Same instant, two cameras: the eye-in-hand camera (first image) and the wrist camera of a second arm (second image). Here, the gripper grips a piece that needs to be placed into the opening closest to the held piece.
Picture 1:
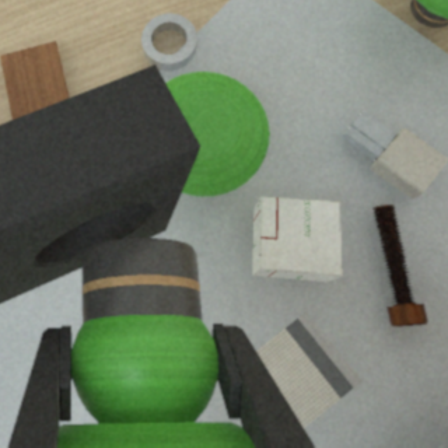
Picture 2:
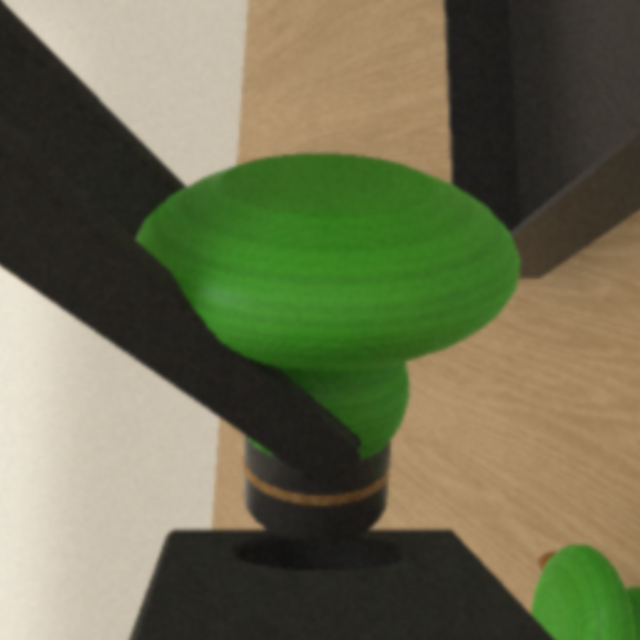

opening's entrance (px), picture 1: (96, 236)
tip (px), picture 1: (138, 251)
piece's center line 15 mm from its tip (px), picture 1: (143, 347)
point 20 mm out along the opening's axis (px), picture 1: (148, 351)
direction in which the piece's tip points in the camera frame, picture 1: [-0.01, -0.90, 0.43]
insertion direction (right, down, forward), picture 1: [-0.41, -0.83, 0.39]
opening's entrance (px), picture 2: (319, 551)
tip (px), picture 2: (315, 503)
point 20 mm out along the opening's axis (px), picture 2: (319, 395)
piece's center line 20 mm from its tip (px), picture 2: (319, 367)
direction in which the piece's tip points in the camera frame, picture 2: [-0.01, 0.91, 0.42]
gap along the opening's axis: 5.3 mm
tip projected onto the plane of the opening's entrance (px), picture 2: (314, 543)
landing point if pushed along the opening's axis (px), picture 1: (125, 223)
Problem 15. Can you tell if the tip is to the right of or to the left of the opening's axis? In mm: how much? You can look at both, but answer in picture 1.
5.4 mm right
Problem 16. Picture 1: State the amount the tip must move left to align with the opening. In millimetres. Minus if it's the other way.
5.4
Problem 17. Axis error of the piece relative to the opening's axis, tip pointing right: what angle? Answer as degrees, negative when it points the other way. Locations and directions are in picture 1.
23
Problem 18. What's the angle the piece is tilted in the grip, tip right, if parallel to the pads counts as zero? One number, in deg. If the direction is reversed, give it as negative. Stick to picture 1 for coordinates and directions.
0
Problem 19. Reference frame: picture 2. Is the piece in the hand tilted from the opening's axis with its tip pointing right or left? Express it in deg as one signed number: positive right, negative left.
-2
